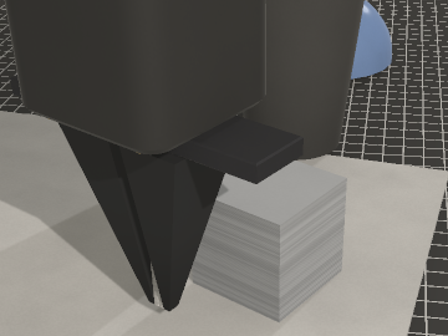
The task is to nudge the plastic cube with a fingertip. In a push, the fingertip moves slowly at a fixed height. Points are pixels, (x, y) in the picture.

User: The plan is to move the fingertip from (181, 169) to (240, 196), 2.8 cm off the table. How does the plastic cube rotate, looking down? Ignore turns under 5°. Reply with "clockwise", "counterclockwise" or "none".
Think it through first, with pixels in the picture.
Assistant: In the picture, it goes mostly right.
The center of mass is at (268, 231). Projected to the push's height, it's at (268, 209).
The push's line passes through the center of mass.
Pushing right, through the center of mass, slides it with almost no turn.
Answer: none
